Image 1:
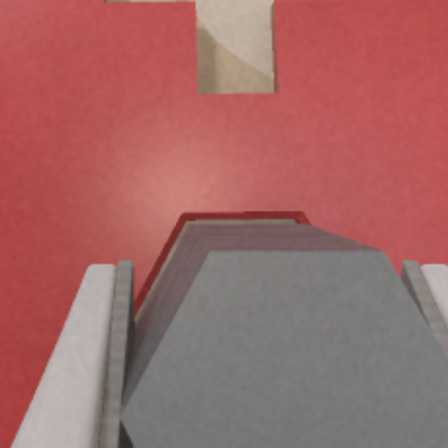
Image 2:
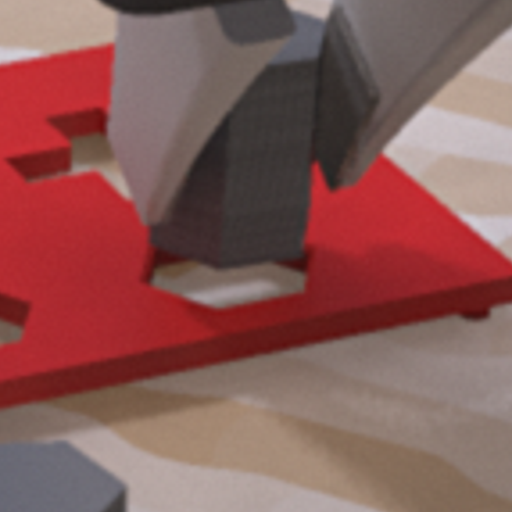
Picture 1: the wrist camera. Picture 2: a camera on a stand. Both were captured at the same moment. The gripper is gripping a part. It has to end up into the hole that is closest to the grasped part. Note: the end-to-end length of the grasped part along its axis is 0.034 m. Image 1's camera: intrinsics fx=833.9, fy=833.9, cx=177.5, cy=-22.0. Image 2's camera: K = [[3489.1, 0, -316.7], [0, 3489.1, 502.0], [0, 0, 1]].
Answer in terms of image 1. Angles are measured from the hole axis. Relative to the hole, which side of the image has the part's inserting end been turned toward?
Left

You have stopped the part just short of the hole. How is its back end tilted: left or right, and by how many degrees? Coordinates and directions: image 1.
Right, 1.8°

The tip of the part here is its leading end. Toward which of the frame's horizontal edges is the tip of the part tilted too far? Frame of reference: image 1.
Toward the top edge
